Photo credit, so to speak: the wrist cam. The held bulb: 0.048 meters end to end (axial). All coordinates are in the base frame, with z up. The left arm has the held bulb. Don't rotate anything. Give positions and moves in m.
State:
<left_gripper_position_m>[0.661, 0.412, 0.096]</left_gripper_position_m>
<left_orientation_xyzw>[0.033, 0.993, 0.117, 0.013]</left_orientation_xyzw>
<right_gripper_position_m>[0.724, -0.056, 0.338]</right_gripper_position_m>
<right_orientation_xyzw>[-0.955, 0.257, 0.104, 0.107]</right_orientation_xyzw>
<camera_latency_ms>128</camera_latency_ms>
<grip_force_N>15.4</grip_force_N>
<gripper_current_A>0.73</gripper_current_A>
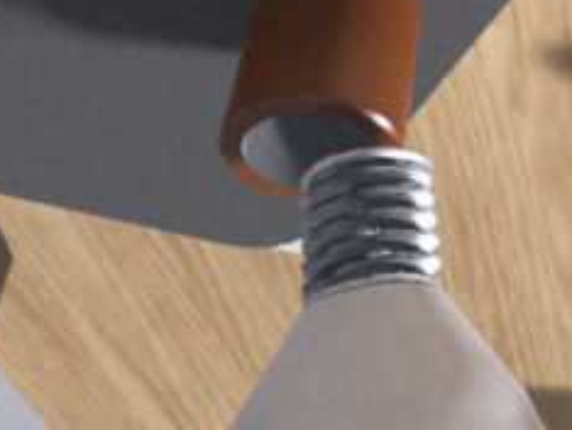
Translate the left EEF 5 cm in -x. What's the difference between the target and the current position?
[-0.050, 0.000, 0.000]
